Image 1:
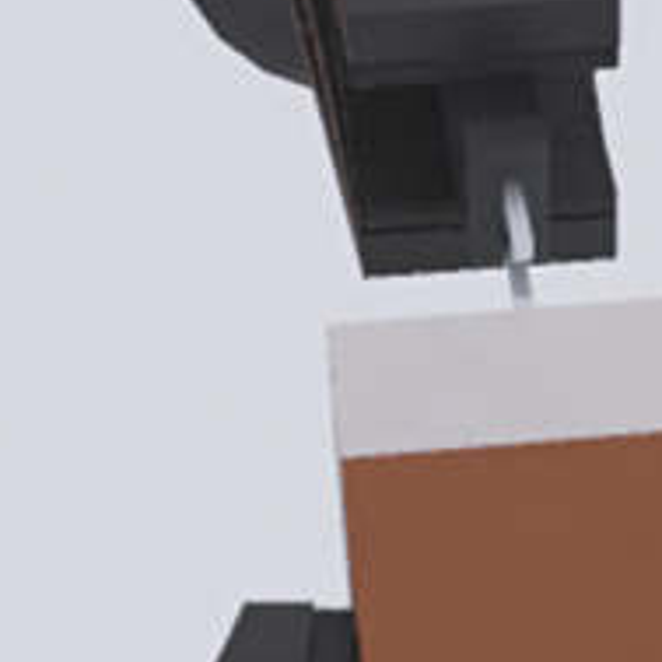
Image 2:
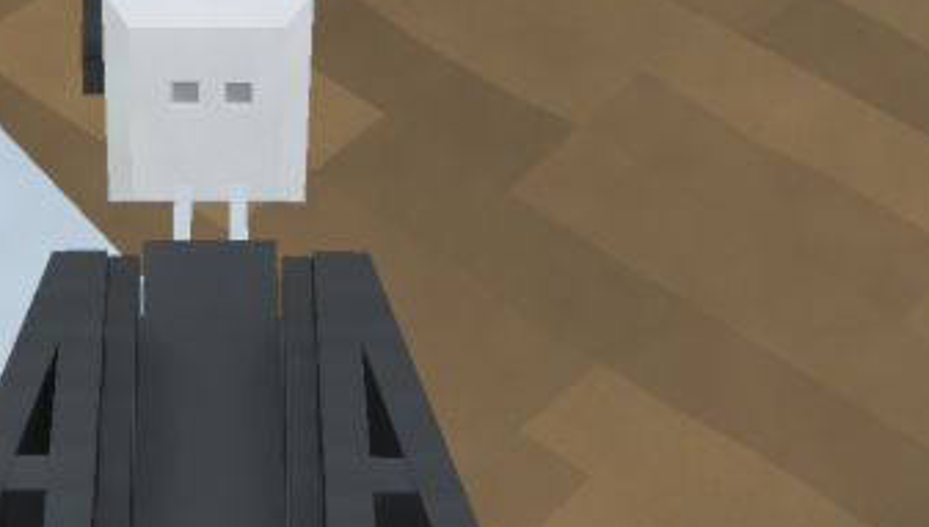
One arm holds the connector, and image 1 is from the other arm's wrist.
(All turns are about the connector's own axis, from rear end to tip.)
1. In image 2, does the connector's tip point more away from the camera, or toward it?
Away
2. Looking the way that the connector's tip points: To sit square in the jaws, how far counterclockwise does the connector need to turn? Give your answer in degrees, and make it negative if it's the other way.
0
